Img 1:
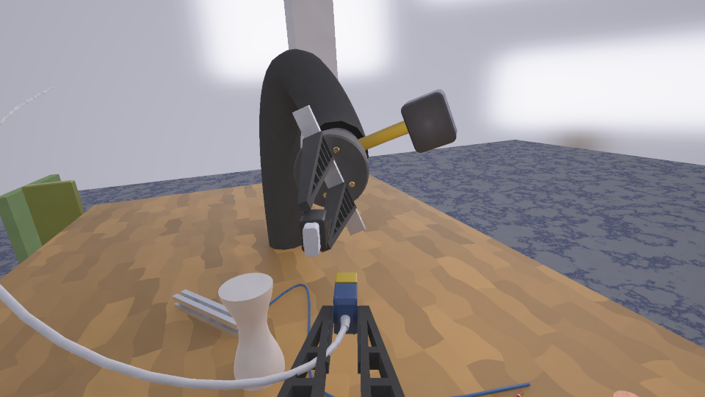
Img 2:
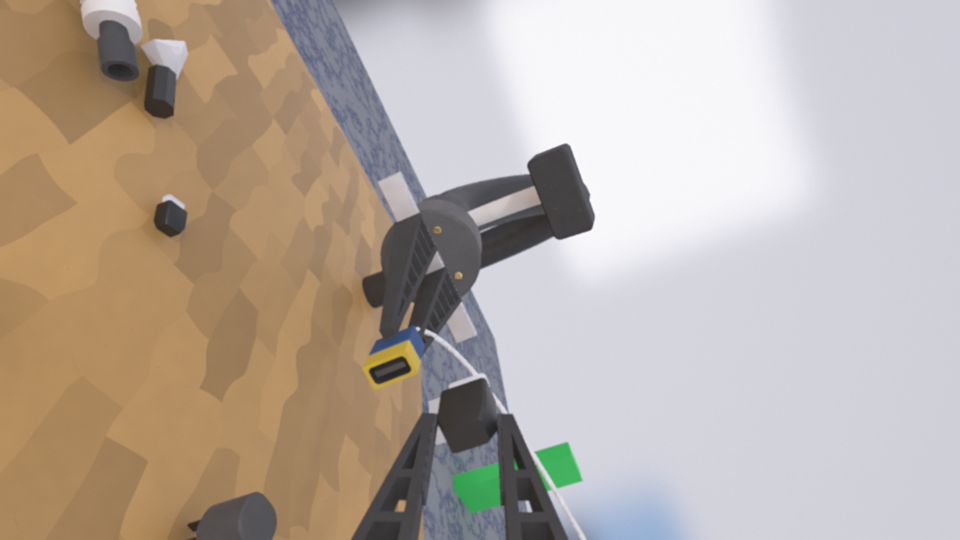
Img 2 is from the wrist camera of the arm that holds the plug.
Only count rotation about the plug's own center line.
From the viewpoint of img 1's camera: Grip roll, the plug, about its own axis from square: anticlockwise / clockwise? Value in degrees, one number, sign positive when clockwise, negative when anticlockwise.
21.4
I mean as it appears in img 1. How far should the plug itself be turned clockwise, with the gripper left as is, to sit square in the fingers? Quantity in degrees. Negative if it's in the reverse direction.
-21.4
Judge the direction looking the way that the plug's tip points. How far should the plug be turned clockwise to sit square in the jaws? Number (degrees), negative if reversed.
21.4
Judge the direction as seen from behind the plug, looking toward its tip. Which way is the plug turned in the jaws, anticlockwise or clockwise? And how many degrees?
Anticlockwise, 21.4°
